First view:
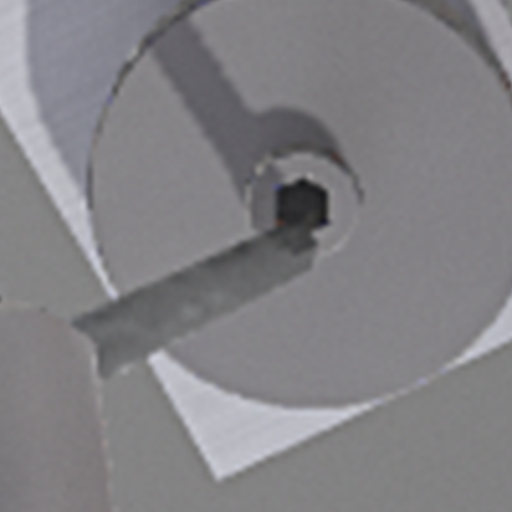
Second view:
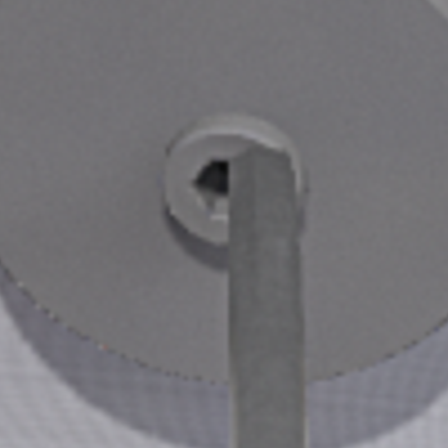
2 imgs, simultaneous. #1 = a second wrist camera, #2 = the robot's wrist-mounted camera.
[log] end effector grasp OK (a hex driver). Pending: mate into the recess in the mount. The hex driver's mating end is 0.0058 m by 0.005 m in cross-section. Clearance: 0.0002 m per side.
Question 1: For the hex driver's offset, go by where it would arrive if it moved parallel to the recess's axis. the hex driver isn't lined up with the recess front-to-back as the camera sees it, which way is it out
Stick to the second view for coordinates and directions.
forward, toward the camera

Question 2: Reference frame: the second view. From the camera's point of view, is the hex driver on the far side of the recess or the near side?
The near side

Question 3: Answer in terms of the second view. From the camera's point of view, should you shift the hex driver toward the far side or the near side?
The far side

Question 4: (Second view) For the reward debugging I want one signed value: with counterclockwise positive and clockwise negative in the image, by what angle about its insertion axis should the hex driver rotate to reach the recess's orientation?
16°

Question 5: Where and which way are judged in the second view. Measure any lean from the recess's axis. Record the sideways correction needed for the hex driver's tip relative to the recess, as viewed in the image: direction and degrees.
Right, 12°

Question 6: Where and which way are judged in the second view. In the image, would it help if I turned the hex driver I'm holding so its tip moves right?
Yes

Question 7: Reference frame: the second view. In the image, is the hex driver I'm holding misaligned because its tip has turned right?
No

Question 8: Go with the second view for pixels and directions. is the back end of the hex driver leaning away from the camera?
yes

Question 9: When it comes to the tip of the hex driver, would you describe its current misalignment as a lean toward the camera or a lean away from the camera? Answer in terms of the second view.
Toward

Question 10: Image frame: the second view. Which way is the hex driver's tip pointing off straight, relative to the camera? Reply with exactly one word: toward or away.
toward

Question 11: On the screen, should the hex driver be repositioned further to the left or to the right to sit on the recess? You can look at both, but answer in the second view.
It should be repositioned further to the left.
